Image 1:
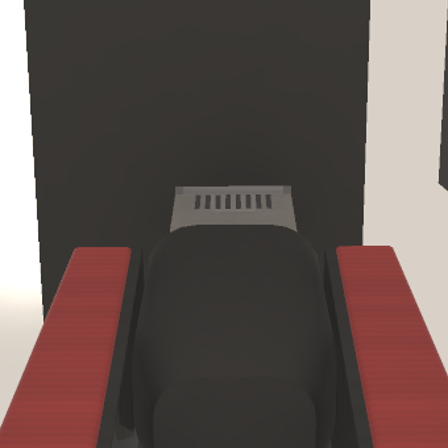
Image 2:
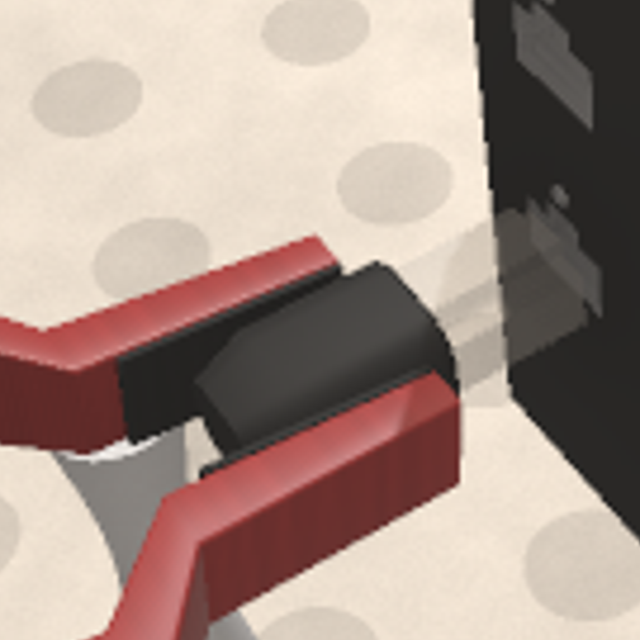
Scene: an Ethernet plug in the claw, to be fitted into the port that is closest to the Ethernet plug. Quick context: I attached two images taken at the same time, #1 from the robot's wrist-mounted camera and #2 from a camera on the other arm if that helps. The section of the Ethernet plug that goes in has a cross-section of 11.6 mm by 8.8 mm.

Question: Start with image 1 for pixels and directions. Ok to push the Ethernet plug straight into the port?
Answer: Yes. It's lined up and straight, so push it straight in.
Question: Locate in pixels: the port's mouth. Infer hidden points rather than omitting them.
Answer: [233, 217]
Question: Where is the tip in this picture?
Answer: [233, 223]
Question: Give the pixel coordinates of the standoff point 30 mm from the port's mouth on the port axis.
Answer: [234, 377]
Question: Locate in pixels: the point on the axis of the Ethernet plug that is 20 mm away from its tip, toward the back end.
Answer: [233, 321]
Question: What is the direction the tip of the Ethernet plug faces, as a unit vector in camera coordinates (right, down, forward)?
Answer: [0.00, -0.26, 0.96]
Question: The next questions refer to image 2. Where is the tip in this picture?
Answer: [550, 264]
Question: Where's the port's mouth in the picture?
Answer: [564, 256]
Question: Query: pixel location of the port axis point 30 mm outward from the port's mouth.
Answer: [297, 401]
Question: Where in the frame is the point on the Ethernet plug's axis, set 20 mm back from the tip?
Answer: [374, 359]
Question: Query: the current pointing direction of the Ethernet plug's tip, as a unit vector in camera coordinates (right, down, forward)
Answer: [0.83, -0.47, 0.31]
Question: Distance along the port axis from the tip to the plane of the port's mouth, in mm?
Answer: 1.6 mm
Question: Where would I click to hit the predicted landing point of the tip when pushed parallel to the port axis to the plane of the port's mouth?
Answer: [564, 256]
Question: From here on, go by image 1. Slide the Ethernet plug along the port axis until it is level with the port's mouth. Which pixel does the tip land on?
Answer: [233, 217]
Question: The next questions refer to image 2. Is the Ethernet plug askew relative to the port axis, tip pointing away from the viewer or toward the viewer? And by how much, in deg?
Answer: 0°
